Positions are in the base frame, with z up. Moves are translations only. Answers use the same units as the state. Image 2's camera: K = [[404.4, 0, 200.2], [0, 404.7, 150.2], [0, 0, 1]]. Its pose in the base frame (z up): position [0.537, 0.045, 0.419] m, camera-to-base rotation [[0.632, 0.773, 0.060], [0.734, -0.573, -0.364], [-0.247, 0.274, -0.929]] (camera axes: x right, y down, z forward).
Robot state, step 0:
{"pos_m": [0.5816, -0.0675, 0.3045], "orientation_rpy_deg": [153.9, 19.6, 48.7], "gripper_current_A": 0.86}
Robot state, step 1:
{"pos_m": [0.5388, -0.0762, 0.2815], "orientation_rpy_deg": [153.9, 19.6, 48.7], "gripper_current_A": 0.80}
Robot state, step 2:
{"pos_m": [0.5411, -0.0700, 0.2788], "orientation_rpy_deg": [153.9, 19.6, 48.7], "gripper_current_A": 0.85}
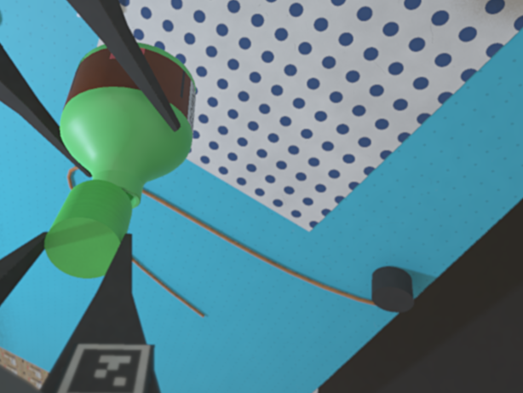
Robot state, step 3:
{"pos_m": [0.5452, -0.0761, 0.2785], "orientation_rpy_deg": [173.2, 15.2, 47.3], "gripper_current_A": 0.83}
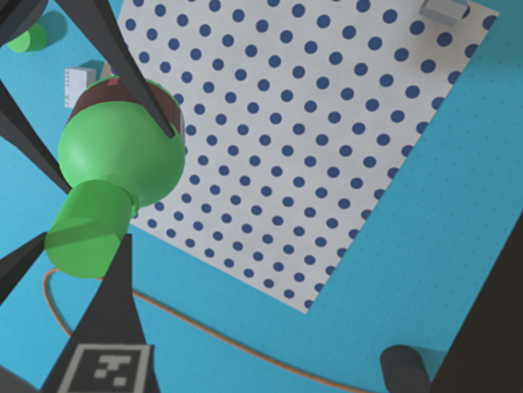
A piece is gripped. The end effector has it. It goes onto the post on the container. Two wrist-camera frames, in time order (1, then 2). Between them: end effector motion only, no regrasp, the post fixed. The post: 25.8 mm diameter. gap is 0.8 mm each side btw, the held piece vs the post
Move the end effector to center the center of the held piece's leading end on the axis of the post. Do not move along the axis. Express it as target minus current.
[0.0065, 0.0004, -0.0030]

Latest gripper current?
0.83 A

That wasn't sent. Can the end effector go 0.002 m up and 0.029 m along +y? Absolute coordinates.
[0.5452, -0.0471, 0.2805]
